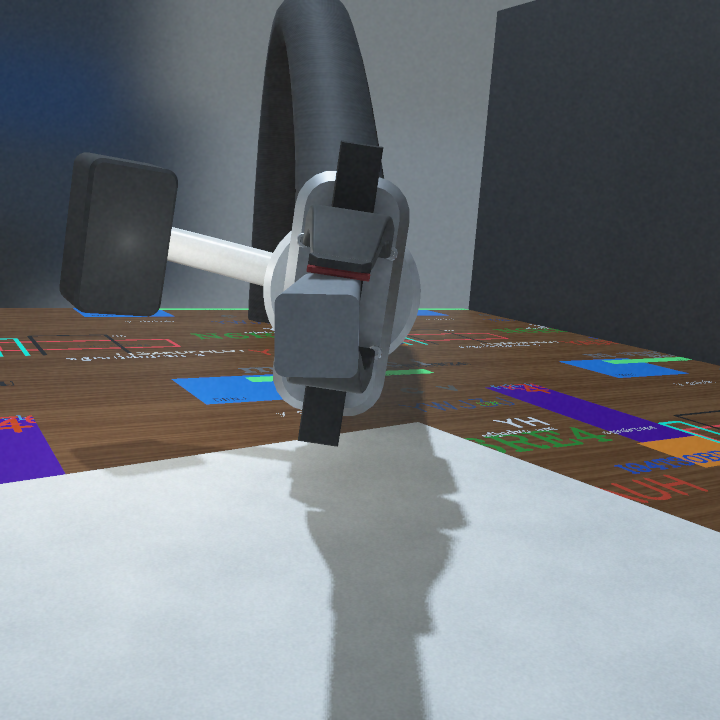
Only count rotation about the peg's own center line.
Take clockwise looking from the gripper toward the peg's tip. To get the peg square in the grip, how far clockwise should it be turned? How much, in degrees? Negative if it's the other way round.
-7.4
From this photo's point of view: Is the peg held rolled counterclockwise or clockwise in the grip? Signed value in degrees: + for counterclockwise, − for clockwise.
7.4
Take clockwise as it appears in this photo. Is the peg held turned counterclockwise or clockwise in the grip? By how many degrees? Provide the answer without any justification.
counterclockwise, 7.4°
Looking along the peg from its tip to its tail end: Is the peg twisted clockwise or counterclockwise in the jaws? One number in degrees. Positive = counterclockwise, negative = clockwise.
7.4
